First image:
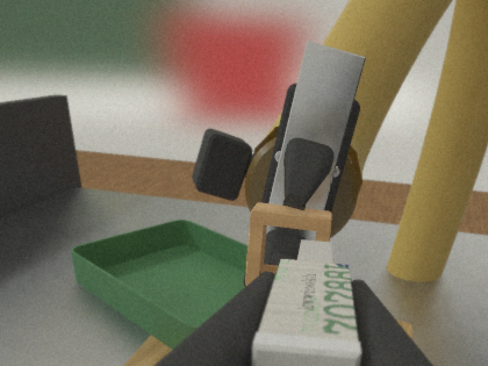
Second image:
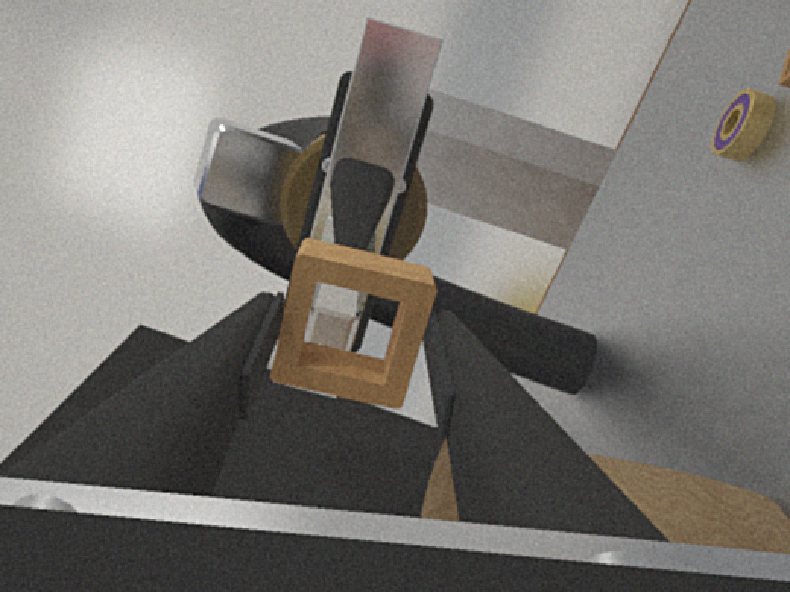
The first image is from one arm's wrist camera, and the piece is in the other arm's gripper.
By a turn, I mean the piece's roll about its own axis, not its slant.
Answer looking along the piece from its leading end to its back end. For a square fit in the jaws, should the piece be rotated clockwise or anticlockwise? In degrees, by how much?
Clockwise, 8°
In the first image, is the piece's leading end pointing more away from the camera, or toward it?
Toward
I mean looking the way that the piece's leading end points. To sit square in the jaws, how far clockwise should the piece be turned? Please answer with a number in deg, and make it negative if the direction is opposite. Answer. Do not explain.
-8
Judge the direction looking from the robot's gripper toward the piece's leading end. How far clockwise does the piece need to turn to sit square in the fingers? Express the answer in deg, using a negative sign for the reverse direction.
-8
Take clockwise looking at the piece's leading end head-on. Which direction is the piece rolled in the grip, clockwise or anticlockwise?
Anticlockwise
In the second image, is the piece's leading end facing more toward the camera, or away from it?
Away
